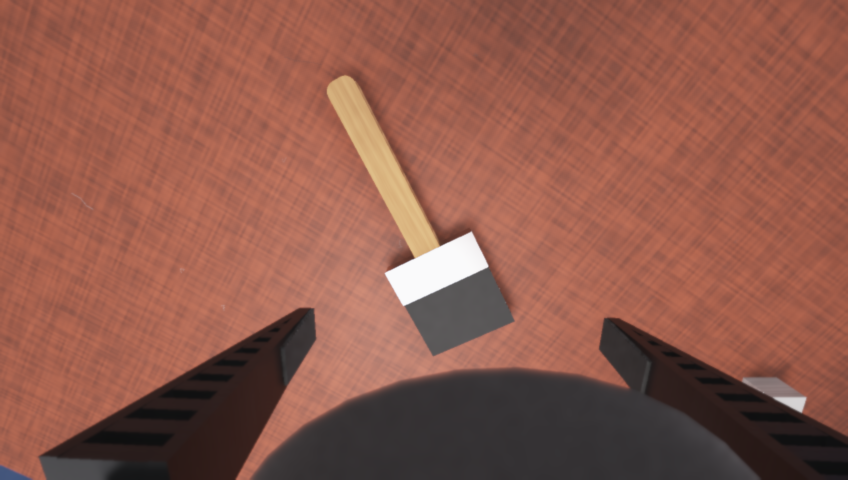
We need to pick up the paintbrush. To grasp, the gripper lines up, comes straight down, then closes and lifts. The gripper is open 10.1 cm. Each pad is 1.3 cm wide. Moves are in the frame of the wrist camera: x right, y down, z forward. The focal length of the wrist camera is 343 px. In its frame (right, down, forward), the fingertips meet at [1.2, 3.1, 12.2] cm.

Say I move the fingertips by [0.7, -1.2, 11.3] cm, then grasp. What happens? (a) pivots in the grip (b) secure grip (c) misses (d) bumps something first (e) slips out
b
